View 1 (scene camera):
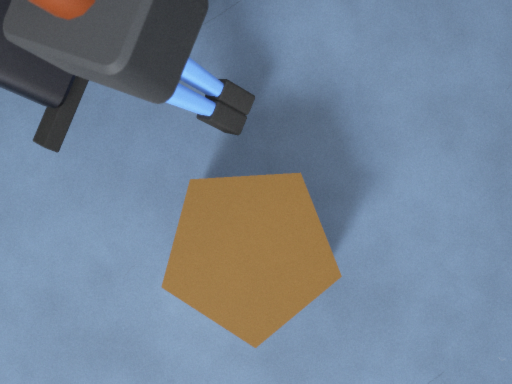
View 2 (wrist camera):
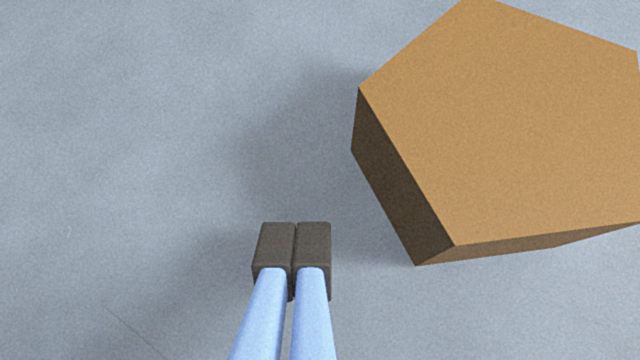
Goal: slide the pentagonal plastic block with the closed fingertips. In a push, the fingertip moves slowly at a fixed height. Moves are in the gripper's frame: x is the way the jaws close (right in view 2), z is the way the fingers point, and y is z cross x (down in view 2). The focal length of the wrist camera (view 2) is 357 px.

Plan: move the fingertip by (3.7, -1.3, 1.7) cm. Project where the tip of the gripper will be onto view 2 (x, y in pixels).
(410, 174)

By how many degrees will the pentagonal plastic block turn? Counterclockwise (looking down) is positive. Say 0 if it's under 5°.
0

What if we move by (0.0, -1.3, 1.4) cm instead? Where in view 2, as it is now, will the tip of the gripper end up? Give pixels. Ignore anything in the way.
(298, 180)

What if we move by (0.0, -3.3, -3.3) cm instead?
(274, 220)

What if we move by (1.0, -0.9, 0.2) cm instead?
(328, 213)
